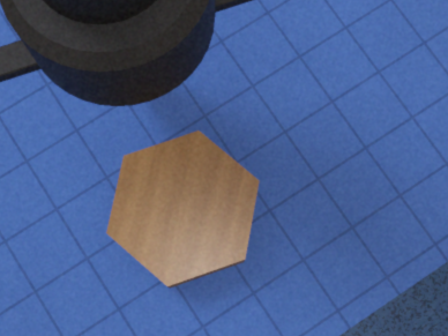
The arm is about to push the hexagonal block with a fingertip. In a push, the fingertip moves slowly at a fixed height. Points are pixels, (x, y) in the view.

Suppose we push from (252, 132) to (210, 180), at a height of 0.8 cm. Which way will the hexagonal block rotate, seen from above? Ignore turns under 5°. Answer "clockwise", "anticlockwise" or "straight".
straight
